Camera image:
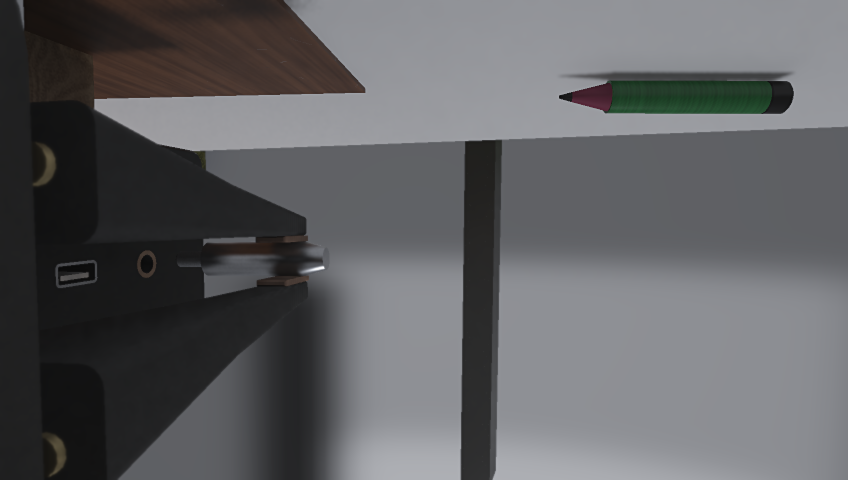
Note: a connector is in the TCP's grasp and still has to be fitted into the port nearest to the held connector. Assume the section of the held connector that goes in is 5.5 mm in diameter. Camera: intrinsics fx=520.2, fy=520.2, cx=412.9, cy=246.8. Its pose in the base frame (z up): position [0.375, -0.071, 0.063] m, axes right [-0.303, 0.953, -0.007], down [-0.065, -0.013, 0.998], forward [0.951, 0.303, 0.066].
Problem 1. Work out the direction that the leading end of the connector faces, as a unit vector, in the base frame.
[0.43, -0.90, 0.02]
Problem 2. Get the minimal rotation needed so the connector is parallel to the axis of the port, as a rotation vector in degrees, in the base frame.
[1, 1, 3]
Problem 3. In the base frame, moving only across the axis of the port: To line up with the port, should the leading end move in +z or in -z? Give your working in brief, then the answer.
Move down in the image ≈ 2.0 mm, along [-0.10, -0.05, 0.99]
Move away from the camera ≈ -2.9 mm, along [0.87, 0.47, 0.11]
z: 2.0 × 0.99 + -2.9 × 0.11 = 1.7 mm
Answer: +z
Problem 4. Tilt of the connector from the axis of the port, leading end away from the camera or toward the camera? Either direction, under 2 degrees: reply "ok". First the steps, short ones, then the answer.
If it were straight, the connector would be seen about 55° from end-on
It's seen about 58° from end-on
Its tail end leans 58 - 55 = 3° away from the camera, so its leading end points toward the camera
Answer: Toward
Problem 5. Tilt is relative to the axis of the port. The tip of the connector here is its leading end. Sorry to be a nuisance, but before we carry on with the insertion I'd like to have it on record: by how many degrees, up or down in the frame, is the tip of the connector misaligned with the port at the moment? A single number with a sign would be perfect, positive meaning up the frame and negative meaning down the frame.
-2°
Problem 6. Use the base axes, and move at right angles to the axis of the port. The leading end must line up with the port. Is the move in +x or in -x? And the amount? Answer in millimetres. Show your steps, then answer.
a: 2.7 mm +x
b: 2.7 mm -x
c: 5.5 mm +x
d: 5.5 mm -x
Move down in the image ≈ 2.0 mm, along [-0.10, -0.05, 0.99]
Move away from the camera ≈ -2.9 mm, along [0.87, 0.47, 0.11]
x: 2.0 × -0.1 + -2.9 × 0.87 = -2.7 mm
Answer: b
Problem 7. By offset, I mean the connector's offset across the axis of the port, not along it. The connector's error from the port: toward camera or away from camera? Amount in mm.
Away from camera, 2.9 mm.
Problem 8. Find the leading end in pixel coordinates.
(179, 259)
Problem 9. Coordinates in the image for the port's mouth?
(146, 264)
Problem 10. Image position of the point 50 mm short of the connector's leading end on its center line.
(322, 258)
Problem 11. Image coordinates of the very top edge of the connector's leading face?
(179, 253)
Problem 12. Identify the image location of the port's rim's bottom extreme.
(146, 273)
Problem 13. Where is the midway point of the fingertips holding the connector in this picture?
(295, 257)
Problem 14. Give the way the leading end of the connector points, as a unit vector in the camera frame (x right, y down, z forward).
[-0.99, 0.01, 0.14]
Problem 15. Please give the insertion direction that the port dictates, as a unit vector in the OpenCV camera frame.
[-0.98, -0.02, 0.19]
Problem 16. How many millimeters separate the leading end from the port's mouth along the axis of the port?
9.9 mm
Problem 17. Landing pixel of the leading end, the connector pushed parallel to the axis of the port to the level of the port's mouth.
(153, 258)
